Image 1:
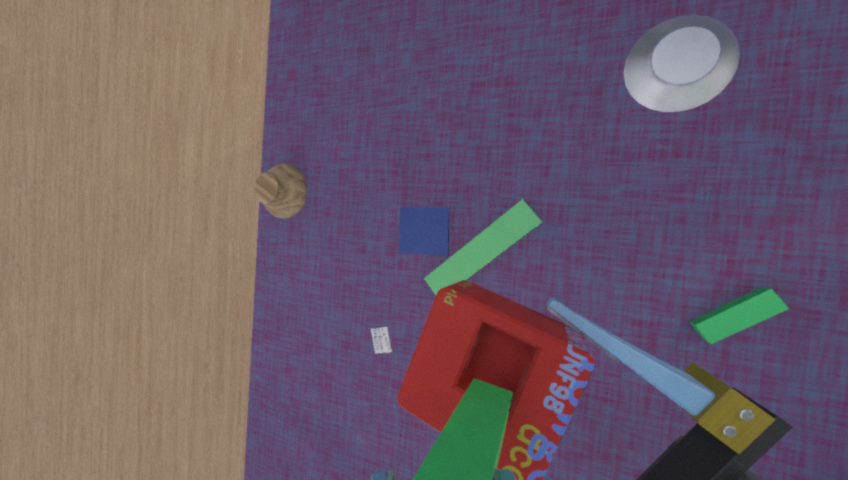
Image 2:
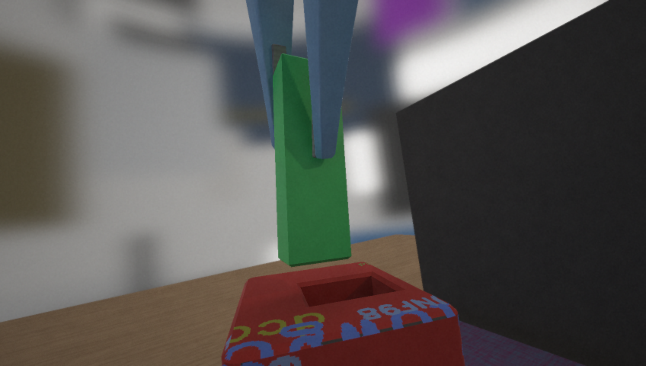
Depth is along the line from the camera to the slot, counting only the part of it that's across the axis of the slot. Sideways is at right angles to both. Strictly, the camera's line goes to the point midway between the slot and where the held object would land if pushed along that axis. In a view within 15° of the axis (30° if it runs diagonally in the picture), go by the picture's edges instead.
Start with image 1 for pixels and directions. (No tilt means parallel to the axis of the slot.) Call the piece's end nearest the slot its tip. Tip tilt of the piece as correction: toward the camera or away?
As correction, the tip should be tilted 2° toward the camera.
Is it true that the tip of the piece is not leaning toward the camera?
Yes
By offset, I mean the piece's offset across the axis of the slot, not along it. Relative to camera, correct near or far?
Near
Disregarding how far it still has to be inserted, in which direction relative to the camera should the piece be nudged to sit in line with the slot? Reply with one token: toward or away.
toward
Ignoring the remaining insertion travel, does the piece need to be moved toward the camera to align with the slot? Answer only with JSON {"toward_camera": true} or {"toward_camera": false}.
{"toward_camera": true}
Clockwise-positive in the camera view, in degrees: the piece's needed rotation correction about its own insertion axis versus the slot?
10°
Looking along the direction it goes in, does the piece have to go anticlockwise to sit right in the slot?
No
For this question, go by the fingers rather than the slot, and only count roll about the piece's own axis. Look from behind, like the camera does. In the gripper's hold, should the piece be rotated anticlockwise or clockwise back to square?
It should be rotated anticlockwise by 14 degrees.
